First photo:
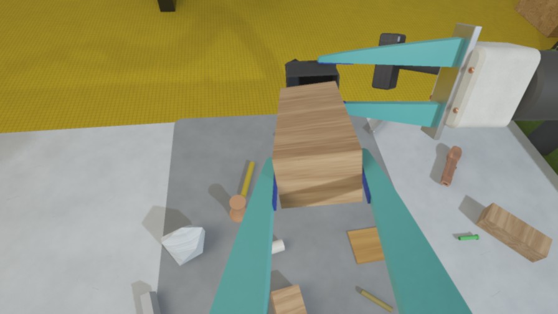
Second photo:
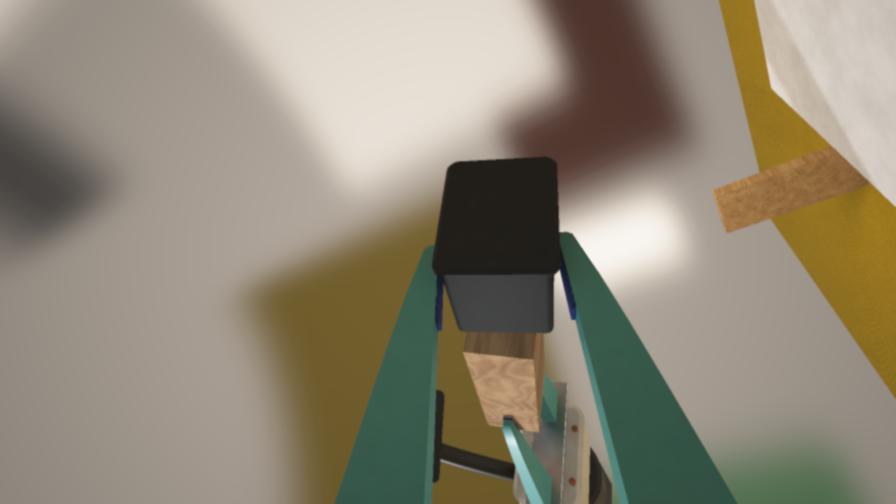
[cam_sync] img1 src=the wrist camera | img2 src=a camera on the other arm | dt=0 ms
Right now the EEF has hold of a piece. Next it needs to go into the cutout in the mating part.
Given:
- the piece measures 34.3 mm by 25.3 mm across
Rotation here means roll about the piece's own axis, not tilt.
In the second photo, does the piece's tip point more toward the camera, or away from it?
toward
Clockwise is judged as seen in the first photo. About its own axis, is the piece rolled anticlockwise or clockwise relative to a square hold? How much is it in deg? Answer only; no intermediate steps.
0.0°
